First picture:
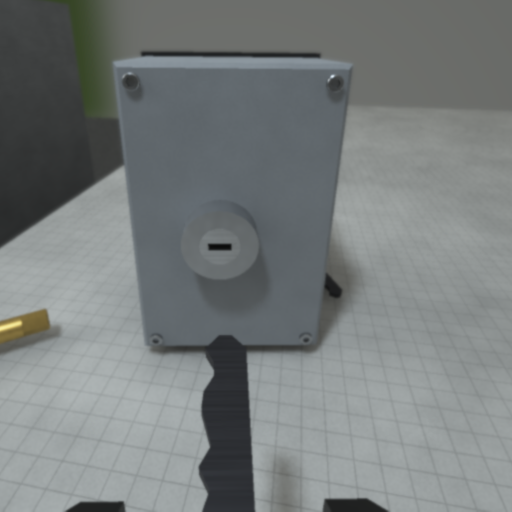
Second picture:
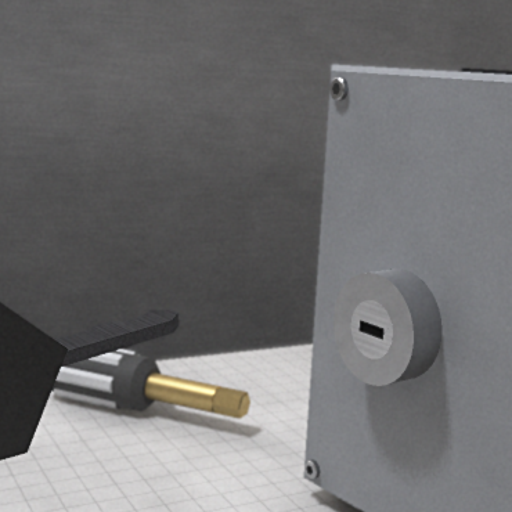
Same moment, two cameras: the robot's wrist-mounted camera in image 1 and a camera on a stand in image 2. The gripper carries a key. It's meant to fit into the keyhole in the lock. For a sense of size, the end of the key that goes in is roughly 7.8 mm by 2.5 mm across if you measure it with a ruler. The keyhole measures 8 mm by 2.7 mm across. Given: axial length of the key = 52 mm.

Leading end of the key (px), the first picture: (225, 339)
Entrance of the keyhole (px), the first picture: (219, 246)
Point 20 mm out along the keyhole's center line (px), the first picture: (219, 281)
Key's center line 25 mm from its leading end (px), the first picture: (224, 490)
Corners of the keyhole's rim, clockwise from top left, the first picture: (207, 243), (231, 243), (231, 250), (208, 250)
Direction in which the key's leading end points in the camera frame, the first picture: [-0.02, -0.52, 0.85]
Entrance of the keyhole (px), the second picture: (371, 329)
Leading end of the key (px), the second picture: (175, 317)
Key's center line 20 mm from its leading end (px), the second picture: (76, 346)
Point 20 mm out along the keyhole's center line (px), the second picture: (305, 342)
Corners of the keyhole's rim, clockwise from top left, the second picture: (360, 320), (384, 328), (383, 339), (359, 331)
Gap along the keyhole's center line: 54.2 mm
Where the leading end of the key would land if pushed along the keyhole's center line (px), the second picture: (381, 287)
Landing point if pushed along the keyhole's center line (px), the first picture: (225, 218)

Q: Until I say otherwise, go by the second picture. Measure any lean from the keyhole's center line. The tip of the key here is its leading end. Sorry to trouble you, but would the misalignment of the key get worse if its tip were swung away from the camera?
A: No

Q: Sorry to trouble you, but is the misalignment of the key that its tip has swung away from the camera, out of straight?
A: No

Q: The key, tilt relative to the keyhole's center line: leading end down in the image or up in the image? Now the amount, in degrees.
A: Up, 7 degrees

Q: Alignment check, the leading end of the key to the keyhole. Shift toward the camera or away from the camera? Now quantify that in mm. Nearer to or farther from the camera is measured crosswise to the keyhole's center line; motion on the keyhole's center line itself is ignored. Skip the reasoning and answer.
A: Away, 5.4 mm

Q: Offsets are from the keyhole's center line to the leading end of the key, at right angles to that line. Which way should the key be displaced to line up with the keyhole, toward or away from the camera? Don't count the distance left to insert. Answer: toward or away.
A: away
